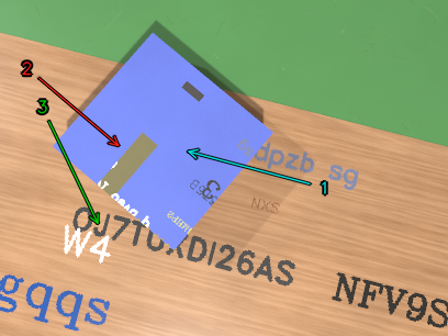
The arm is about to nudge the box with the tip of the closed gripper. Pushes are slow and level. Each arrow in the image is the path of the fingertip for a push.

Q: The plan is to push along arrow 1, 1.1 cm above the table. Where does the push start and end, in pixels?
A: From [310, 183] to [188, 151]

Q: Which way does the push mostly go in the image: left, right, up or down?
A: left

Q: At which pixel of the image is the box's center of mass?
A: [164, 143]

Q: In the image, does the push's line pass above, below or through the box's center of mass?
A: Through it

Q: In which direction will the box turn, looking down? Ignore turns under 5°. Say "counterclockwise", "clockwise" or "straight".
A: straight
